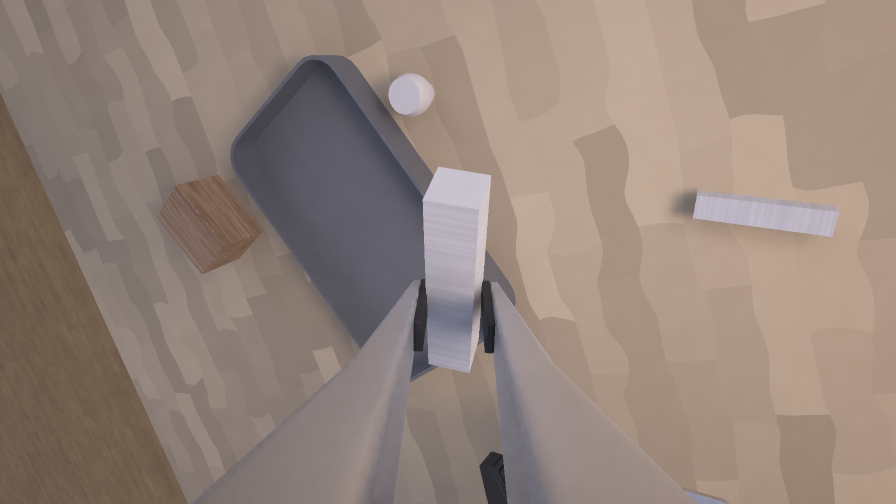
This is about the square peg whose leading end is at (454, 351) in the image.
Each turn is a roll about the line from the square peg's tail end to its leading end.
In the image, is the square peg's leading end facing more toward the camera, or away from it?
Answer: away

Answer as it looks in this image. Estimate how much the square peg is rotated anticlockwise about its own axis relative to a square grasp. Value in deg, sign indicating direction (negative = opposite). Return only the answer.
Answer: -13

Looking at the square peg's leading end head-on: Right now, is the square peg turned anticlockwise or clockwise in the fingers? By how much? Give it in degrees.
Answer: 13° anticlockwise

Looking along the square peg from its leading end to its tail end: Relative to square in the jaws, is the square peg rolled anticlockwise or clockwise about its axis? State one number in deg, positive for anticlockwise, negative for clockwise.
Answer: +13

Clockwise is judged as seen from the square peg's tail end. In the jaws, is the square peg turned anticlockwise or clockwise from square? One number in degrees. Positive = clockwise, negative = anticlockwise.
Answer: +13
